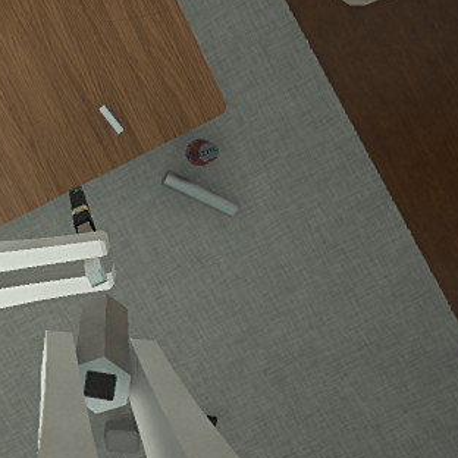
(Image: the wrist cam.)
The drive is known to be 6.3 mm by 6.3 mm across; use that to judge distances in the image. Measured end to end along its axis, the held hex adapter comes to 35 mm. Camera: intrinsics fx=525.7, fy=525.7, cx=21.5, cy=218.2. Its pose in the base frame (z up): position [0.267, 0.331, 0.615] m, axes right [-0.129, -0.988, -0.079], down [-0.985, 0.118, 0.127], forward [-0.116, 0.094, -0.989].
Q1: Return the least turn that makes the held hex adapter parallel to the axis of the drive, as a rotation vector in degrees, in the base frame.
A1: [6, 2, 1]
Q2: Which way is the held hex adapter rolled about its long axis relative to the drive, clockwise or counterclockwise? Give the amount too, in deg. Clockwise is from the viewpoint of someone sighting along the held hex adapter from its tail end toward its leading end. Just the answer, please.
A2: clockwise, 31°
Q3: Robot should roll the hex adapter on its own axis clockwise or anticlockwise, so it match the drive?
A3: anticlockwise
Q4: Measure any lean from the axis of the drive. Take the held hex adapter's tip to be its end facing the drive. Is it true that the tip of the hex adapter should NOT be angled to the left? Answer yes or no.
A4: no
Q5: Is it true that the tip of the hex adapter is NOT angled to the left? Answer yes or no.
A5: yes
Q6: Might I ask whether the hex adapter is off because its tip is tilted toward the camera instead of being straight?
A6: Yes
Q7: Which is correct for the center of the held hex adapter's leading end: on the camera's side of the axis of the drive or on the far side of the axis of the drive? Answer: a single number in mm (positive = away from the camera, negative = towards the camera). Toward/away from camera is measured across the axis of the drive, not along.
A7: -1.1
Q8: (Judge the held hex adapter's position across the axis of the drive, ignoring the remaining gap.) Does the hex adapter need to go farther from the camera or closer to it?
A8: Farther from the camera, by 1.1 mm.
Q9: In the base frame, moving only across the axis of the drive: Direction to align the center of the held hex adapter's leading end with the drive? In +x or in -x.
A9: -x
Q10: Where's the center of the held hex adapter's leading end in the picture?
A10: (103, 316)
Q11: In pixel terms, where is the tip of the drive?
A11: (96, 278)
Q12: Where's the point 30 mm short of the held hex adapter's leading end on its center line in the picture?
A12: (100, 372)
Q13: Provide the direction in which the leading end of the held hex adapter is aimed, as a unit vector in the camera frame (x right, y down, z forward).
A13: [0.17, -0.26, 0.95]
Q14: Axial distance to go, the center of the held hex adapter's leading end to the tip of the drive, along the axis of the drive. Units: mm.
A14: 37.1 mm
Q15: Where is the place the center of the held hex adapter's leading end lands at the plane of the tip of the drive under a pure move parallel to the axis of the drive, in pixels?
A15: (94, 275)
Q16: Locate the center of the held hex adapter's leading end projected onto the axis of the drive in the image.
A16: (106, 319)
